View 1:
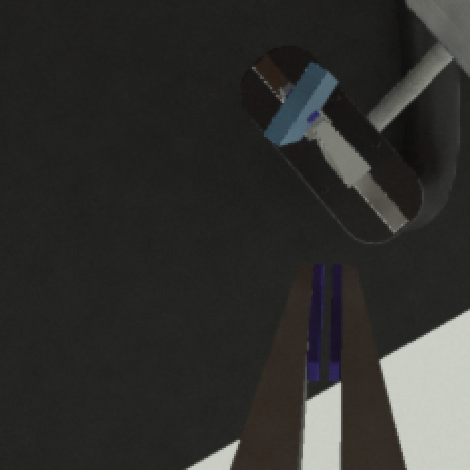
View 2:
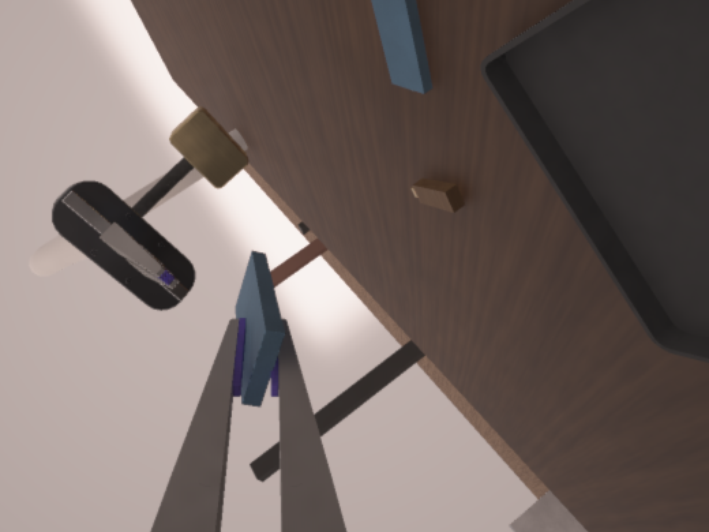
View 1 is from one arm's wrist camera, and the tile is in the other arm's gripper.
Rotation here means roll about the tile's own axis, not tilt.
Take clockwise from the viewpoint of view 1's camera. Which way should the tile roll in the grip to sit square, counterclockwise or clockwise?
Clockwise

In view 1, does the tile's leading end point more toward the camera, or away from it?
Toward

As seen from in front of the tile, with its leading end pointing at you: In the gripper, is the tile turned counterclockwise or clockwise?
Counterclockwise
